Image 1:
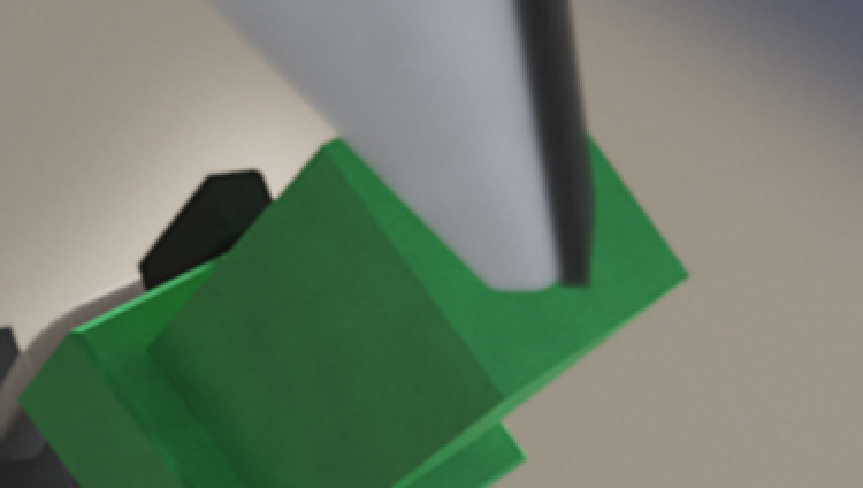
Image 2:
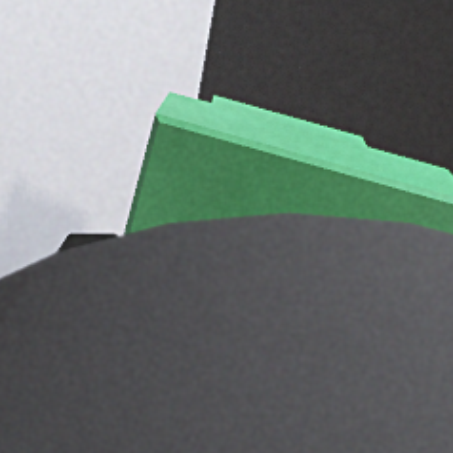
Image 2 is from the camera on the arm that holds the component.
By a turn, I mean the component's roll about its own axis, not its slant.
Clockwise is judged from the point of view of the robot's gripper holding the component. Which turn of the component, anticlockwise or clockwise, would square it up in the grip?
Anticlockwise
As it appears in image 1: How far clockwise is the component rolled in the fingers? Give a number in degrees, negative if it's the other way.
-16
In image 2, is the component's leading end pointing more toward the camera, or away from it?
Away
